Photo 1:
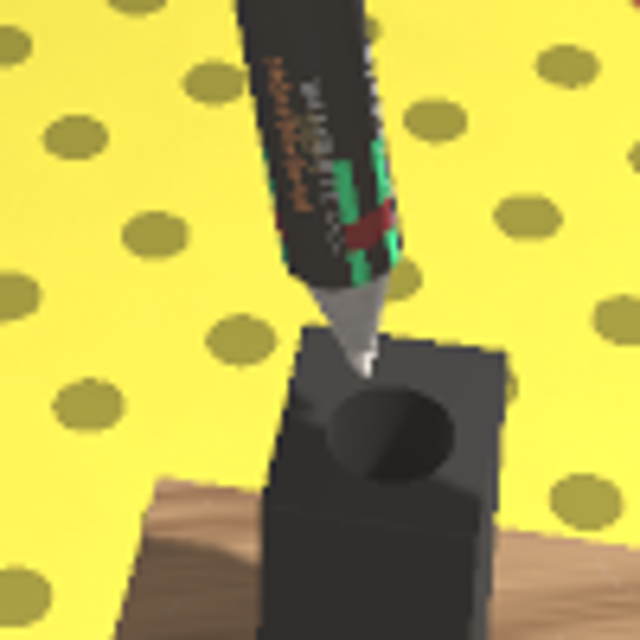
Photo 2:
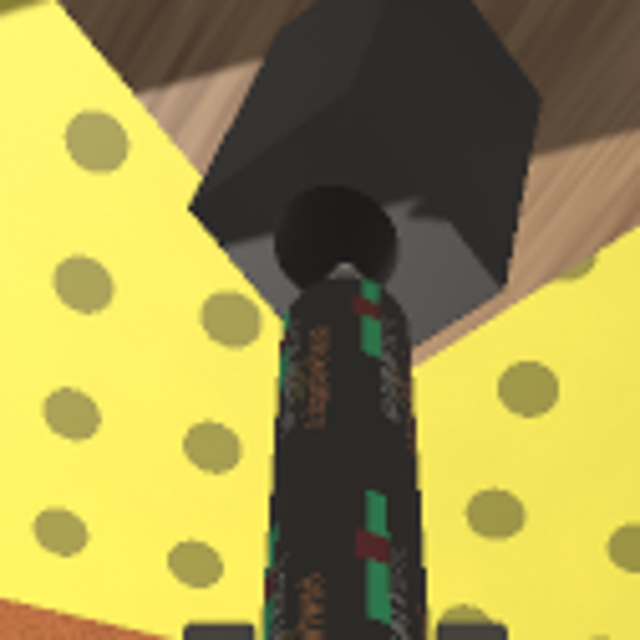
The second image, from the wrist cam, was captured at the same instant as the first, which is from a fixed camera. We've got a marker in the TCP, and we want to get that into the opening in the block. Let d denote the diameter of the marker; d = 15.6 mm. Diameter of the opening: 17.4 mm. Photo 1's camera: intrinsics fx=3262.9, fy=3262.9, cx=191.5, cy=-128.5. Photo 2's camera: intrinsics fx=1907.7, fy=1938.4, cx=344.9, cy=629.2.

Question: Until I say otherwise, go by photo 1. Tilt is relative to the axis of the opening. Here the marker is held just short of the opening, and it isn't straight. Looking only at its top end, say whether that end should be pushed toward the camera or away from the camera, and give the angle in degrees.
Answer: Toward the camera, 4°
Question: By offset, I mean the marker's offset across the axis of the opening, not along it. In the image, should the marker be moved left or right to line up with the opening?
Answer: Right
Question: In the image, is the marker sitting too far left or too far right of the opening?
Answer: Left
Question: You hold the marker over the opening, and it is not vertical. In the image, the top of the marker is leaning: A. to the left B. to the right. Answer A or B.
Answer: A
